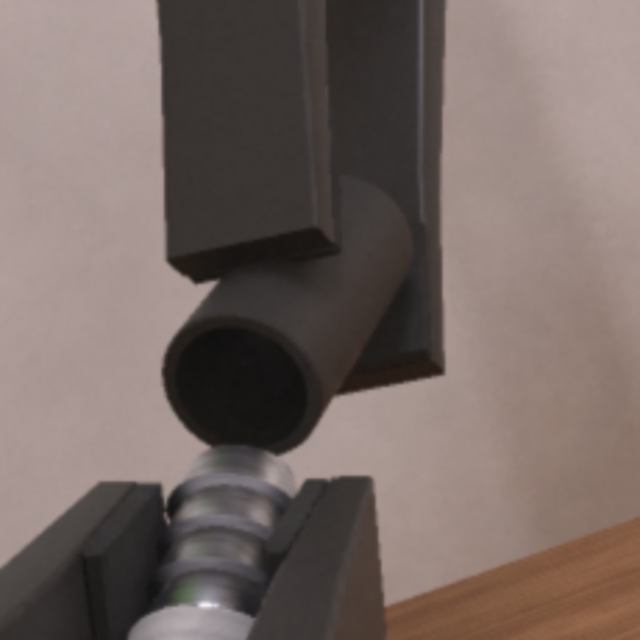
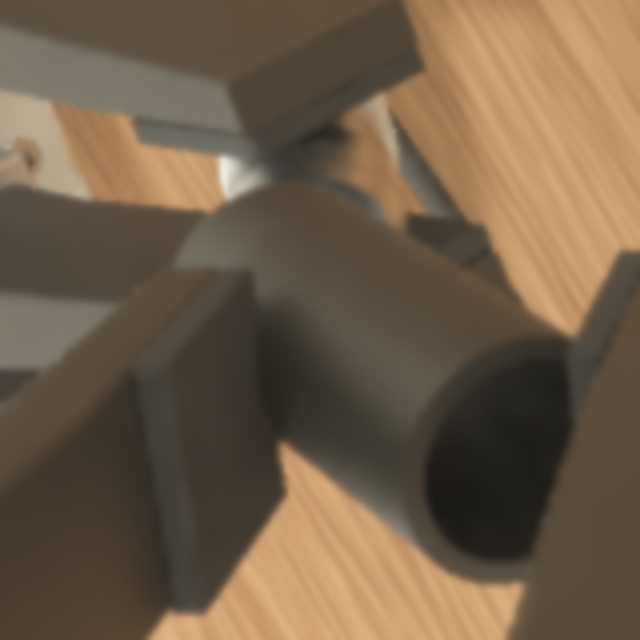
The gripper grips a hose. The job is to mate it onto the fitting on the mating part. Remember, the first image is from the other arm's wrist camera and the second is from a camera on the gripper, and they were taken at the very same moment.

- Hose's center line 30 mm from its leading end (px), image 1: (327, 265)
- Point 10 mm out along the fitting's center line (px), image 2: (329, 288)
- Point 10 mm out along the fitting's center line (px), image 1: (258, 401)
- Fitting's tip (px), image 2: (322, 242)
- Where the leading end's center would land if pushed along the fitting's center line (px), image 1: (227, 455)
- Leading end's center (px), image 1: (241, 388)
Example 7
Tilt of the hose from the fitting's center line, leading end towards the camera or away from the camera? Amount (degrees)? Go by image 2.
Towards, 1°
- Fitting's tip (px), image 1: (242, 478)
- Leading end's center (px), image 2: (276, 289)
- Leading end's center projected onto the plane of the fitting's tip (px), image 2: (272, 250)
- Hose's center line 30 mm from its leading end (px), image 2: (471, 425)
